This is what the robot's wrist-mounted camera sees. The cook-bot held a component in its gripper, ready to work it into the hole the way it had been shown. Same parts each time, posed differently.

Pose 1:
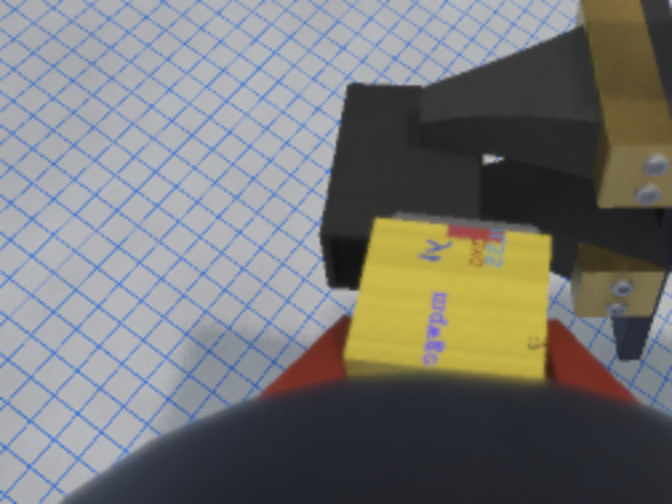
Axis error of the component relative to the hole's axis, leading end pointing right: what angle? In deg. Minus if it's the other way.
4
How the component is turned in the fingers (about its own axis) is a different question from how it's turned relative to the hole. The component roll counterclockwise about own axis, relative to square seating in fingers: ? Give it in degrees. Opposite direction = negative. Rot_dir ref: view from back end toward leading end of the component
0
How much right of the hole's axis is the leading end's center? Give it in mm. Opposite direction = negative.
11.5

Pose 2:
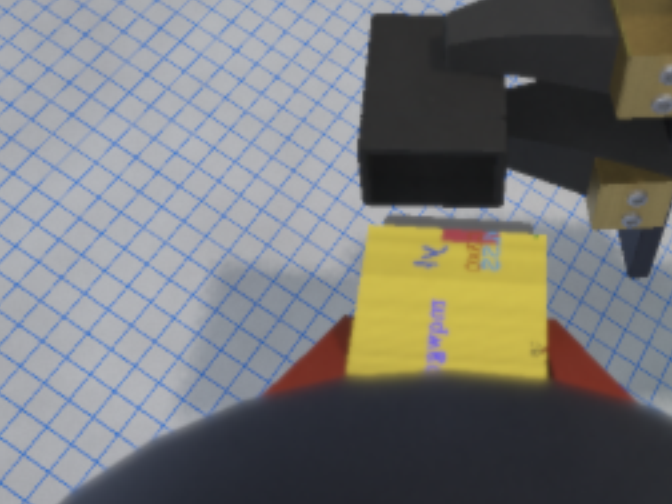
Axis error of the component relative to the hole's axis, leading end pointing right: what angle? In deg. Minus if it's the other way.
3
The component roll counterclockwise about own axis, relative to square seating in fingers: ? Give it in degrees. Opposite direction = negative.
0
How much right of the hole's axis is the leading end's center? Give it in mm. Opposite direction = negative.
5.2

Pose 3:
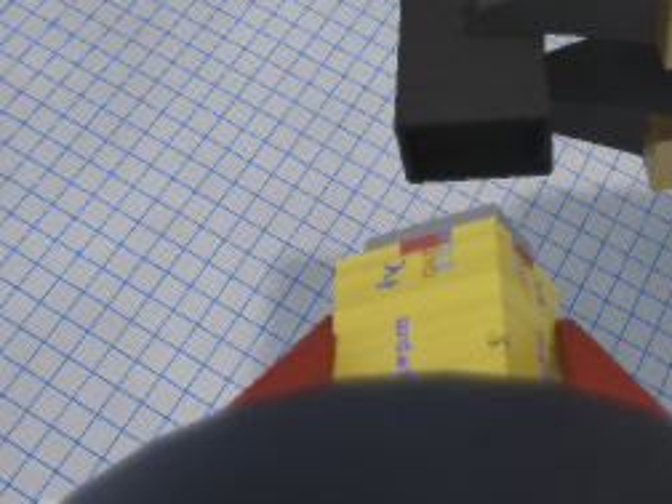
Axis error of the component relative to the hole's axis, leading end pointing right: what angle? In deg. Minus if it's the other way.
-2
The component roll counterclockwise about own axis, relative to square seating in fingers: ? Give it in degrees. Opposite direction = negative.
26
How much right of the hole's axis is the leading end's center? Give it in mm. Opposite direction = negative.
-5.2

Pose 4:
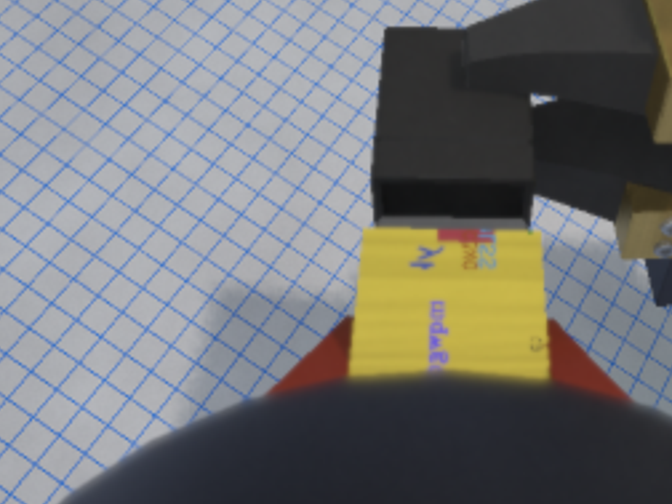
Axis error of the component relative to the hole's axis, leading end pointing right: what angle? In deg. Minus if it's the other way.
0
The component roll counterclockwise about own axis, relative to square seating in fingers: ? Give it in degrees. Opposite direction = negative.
0
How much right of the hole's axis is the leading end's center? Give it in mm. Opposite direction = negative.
0.0

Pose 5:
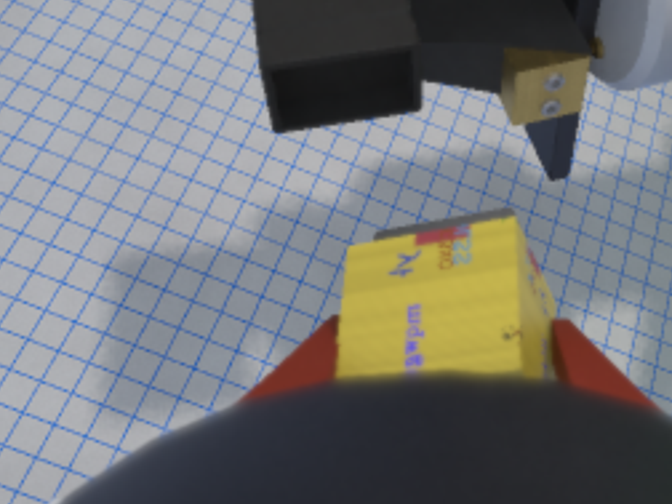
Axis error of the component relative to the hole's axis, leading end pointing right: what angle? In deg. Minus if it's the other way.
13
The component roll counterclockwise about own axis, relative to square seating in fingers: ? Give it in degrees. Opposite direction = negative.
19
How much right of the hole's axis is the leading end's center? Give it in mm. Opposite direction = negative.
13.3

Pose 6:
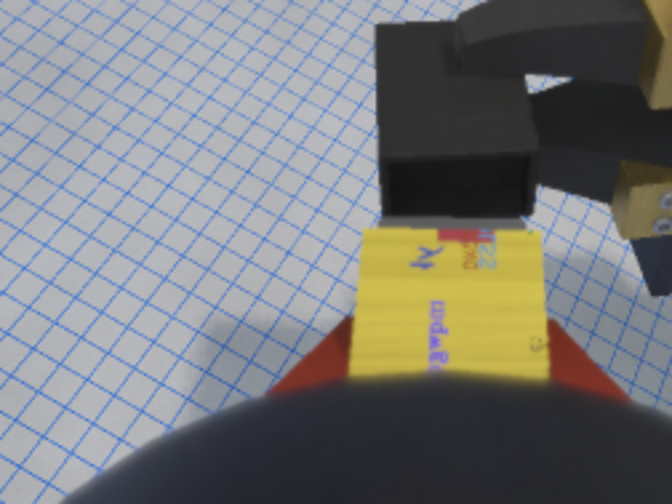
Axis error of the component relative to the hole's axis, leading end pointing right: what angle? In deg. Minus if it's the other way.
6
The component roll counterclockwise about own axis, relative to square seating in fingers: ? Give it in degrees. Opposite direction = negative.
0
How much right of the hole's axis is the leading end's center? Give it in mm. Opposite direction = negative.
-2.3

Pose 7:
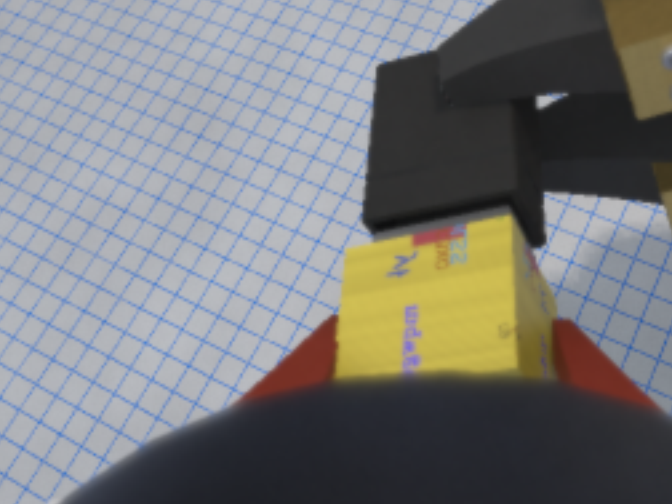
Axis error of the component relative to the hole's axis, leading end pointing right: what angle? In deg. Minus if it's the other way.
0
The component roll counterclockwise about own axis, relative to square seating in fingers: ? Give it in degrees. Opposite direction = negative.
21
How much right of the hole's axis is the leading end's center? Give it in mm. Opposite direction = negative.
0.0

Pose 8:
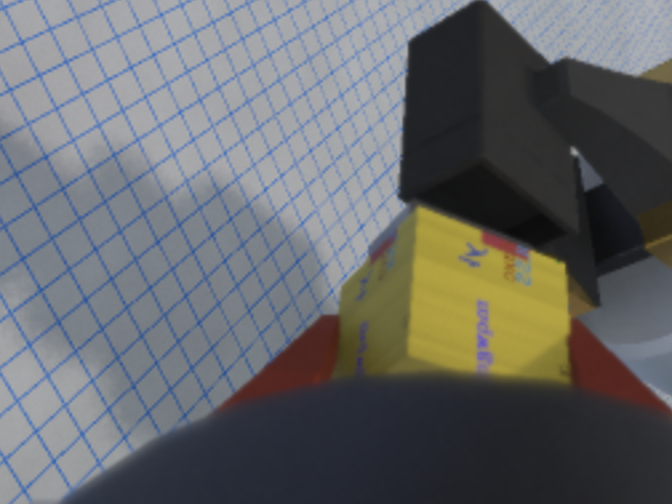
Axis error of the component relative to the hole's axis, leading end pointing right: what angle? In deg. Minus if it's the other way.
1
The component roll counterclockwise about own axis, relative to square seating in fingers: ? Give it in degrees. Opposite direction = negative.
-31
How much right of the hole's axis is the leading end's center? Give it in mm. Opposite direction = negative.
-6.8
